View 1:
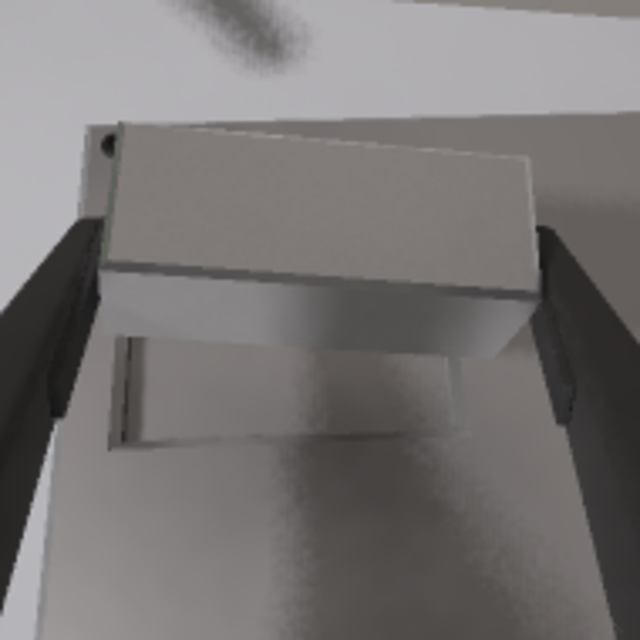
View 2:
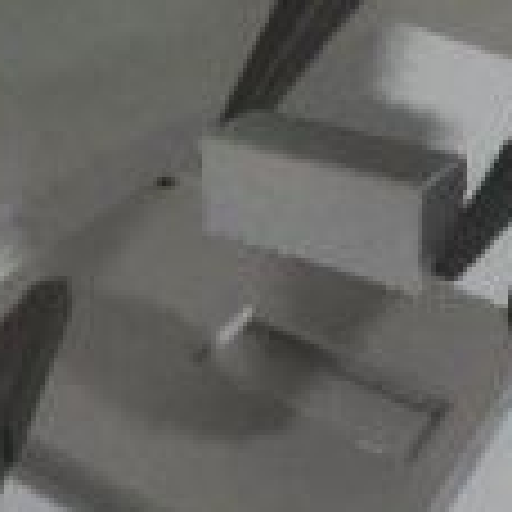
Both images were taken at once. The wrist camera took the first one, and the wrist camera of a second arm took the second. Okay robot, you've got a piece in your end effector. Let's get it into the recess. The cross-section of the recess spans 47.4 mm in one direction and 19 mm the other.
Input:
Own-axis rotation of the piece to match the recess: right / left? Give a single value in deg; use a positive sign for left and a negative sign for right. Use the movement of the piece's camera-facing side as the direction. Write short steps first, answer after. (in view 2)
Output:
Across its lower end, its midline runs from [236, 216] to [435, 276]
Matched to the recess, that would run from [232, 218] to [438, 273]
So it's rolled about 3° left
Final answer: -3
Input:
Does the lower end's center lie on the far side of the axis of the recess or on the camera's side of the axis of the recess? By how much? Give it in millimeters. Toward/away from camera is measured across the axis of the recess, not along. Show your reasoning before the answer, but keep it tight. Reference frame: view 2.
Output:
View 2: lower end at [330, 244], recess at [324, 378]
View 1: lower end at [303, 280], recess at [288, 368]
Let g be the gap along the axis, d the offset away from view 2's camera, and s the offset to the right in view 2
s ≈ -1.4 mm
In view 2 it looks 24.4 mm out along the axis: 0.74 g + 0.67 d = 24.4
In view 1 it looks 10.2 mm out along the axis: 0.38 g - 0.83 d - 0.41 s = 10.2
Solving: g = 30.7 mm, d = 2.5 mm
Final answer: 2.5 mm to the far side
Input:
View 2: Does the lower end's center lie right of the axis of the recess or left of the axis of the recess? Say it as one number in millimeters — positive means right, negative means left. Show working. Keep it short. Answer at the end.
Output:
Lower end at [330, 244], recess at [324, 378]
Gap along the axis ≈ 30.9 mm
Pushed straight in, it lands at [318, 370]
Its miss has a component of 6.7 px left
Scale that way ≈ 4.93 px/mm
Offset = 6.7 / 4.93 = 1.4 mm
Final answer: -1.4
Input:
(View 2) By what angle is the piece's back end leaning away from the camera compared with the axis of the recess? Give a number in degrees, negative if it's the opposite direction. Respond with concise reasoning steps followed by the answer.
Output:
If it were straight, the piece would be seen about 55° from end-on
It's seen about 63° from end-on
Its back end leans 63 - 55 = 8° away from the camera, so its lower end points towards the camera
Final answer: 8
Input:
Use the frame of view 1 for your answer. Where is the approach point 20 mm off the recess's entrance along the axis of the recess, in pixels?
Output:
[286, 309]
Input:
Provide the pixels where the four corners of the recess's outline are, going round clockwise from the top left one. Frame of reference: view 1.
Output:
[127, 313], [443, 302], [457, 425], [119, 438]
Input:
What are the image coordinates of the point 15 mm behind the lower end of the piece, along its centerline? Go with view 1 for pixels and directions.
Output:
[321, 228]
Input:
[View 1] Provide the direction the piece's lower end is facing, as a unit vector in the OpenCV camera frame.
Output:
[-0.16, 0.50, 0.85]
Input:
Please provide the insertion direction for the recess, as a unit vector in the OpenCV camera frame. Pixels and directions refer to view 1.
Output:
[-0.03, 0.56, 0.83]
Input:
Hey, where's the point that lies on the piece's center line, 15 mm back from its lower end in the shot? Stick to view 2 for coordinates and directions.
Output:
[330, 170]
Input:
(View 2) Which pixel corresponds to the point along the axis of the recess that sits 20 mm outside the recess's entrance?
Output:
[331, 299]
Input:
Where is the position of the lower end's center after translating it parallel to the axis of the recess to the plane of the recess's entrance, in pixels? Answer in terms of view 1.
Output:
[303, 377]
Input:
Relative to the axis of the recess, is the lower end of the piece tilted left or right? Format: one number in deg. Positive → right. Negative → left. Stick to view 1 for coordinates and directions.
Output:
-7
